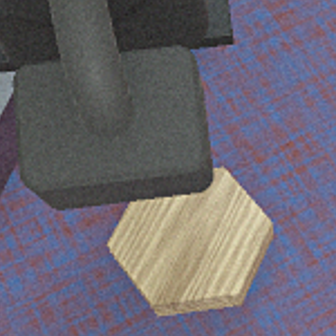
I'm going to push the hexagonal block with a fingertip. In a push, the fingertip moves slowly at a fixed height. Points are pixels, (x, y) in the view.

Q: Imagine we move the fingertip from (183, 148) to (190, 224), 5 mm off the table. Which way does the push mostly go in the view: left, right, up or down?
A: down

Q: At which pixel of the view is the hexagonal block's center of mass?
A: (192, 240)

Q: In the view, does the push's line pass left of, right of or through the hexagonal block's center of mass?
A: Through it

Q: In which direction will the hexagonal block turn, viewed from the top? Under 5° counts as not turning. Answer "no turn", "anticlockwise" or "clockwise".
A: no turn
